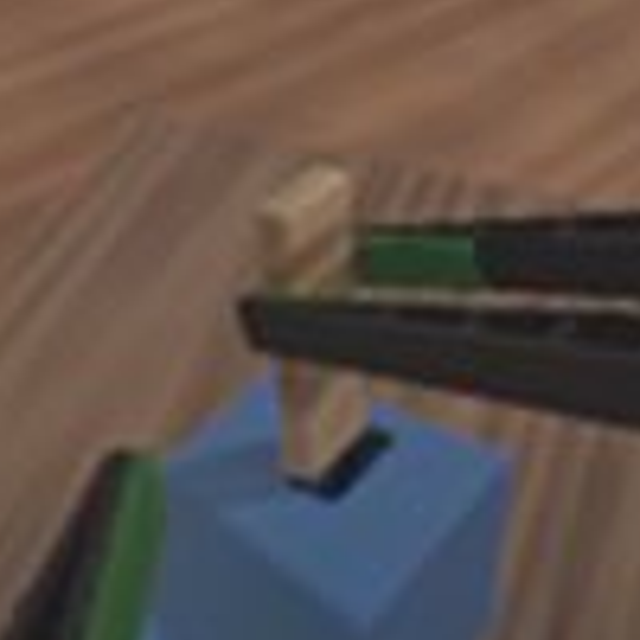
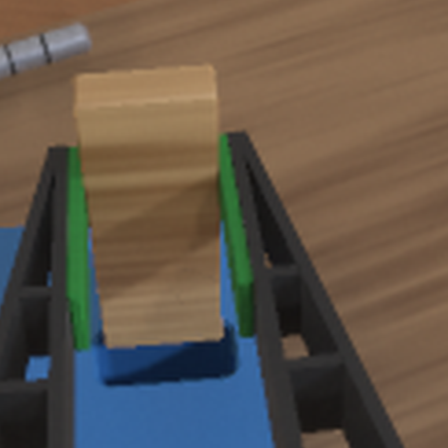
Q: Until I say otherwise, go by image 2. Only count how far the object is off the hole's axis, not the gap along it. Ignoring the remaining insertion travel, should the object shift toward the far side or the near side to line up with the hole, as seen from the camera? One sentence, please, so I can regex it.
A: It should shift toward the near side.
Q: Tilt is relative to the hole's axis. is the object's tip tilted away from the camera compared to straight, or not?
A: no
